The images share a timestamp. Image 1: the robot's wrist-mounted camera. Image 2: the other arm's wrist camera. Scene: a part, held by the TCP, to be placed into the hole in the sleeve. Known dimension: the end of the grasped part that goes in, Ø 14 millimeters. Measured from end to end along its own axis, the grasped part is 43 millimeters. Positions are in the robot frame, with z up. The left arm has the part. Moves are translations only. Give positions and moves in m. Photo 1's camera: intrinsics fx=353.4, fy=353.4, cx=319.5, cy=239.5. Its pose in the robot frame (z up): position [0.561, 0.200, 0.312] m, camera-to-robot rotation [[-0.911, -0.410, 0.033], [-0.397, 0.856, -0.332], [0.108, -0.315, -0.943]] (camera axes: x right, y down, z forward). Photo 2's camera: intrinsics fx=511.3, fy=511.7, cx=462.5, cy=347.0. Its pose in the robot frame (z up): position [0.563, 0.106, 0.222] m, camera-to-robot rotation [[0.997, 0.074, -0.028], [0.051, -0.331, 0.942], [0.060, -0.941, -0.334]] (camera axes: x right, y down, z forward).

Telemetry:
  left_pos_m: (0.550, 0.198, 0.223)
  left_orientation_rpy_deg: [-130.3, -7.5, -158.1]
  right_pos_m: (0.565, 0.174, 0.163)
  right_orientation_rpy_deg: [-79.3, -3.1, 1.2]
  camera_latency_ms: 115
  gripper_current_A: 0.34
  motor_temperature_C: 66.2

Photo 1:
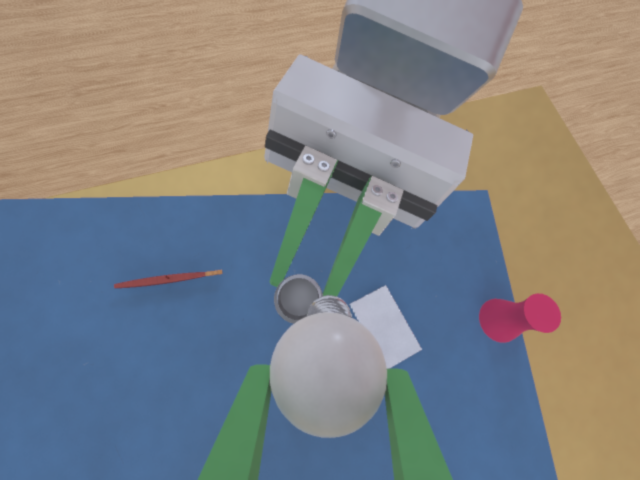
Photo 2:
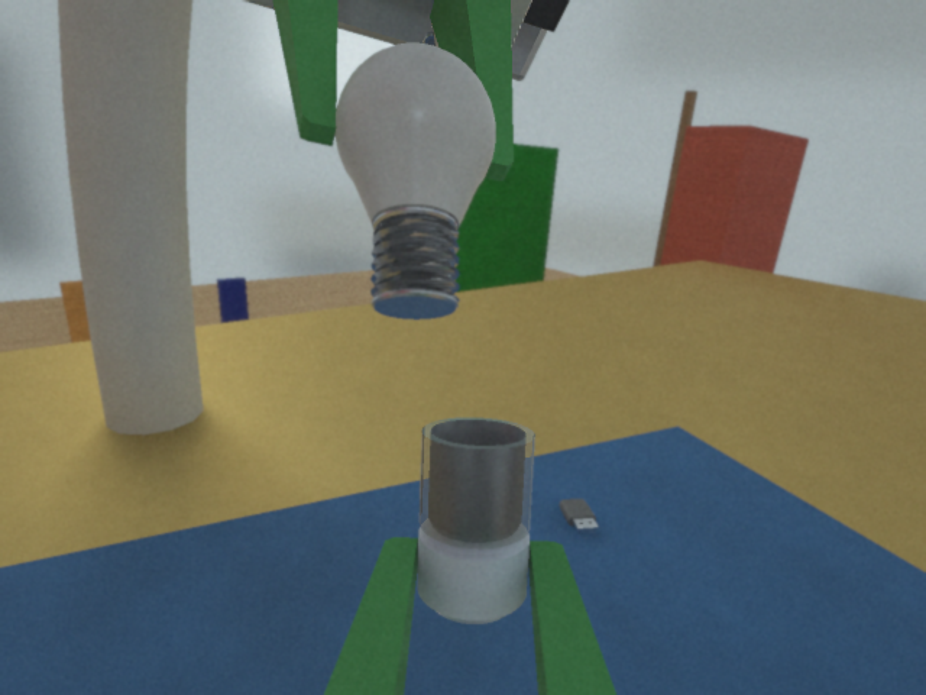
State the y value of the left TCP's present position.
0.198

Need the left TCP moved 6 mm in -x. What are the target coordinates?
(0.544, 0.198, 0.223)
